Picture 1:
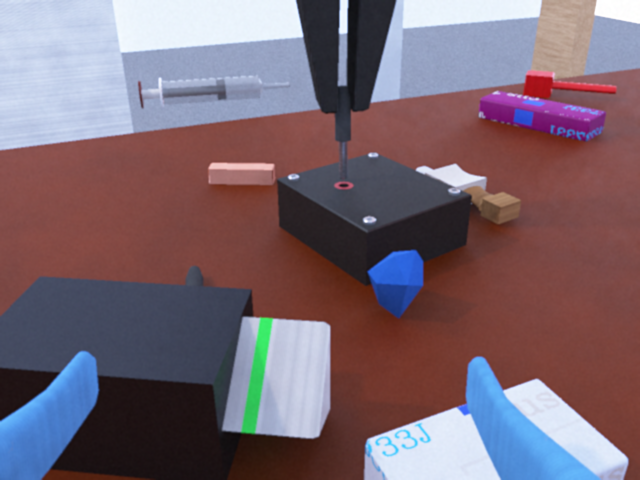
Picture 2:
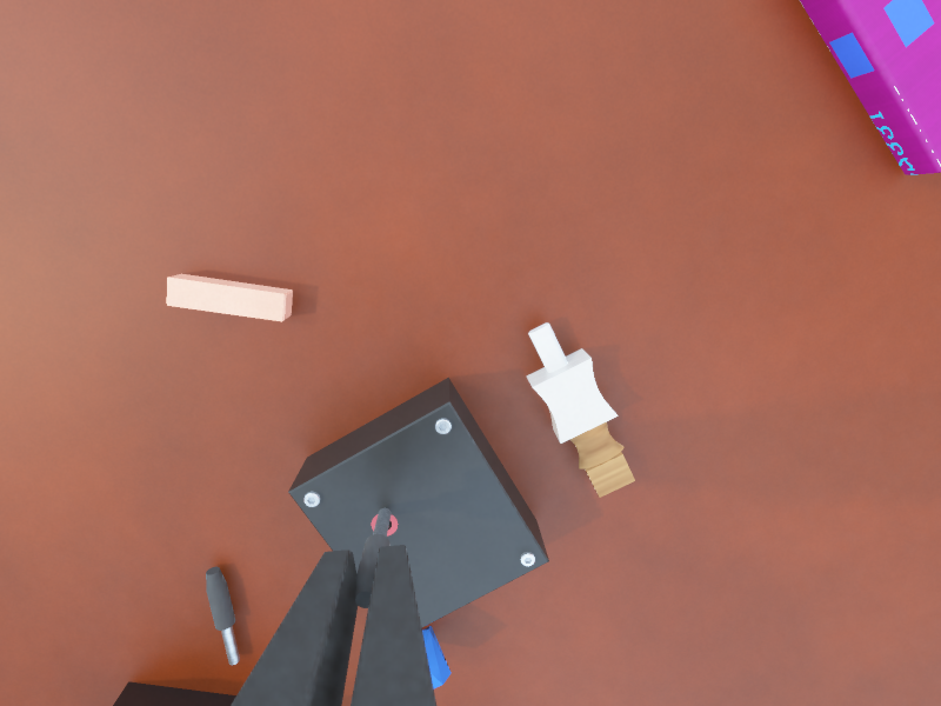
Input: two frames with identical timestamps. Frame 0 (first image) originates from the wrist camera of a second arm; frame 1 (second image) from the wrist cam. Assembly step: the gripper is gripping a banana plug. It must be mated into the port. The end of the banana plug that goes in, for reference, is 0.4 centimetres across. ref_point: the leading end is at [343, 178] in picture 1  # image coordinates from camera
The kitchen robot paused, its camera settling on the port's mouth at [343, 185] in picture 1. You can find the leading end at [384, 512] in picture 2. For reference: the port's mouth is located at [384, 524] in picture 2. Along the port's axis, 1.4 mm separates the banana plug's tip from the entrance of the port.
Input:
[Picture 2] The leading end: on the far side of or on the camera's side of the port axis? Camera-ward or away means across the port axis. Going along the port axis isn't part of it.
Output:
camera's side
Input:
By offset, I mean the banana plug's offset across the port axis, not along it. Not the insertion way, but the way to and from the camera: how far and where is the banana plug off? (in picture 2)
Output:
5.0 mm too close to the camera
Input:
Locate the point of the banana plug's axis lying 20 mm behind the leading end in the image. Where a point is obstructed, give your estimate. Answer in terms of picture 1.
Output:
[343, 135]
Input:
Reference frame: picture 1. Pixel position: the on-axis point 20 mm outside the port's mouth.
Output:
[344, 142]
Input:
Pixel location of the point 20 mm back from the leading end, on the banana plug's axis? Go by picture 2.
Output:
[376, 549]
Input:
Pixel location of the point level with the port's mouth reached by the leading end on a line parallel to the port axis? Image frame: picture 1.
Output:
[343, 181]
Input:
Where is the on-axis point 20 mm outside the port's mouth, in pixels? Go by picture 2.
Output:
[377, 564]
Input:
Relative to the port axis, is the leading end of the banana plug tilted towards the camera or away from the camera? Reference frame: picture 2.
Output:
away
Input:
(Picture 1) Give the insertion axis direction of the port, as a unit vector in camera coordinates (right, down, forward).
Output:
[0.01, 0.88, 0.47]
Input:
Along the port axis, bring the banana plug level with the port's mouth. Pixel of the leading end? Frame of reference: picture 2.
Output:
[385, 510]
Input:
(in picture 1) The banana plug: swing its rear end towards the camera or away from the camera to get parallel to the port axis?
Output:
towards
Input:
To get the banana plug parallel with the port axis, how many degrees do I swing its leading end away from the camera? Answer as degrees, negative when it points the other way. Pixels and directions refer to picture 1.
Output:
2
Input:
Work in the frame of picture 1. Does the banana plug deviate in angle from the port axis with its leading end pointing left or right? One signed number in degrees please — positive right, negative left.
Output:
1
